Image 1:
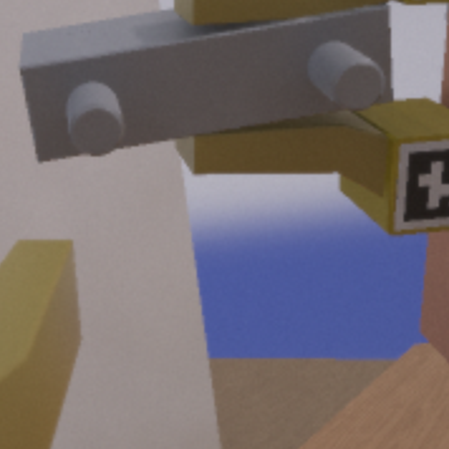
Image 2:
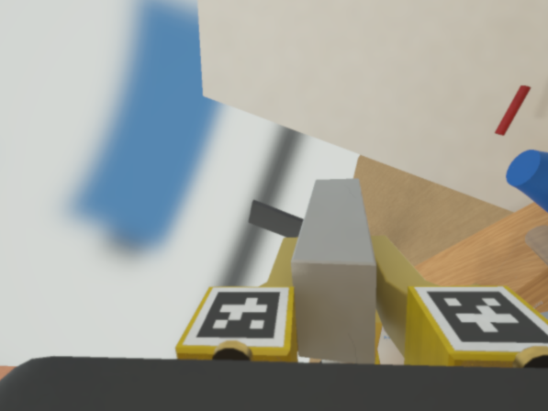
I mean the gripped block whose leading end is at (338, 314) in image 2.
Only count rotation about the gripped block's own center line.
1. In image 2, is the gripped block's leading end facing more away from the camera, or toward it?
Away

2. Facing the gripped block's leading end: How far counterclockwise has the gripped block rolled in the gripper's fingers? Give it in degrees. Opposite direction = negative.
+7

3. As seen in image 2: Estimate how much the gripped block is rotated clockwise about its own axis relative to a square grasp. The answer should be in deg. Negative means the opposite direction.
+7
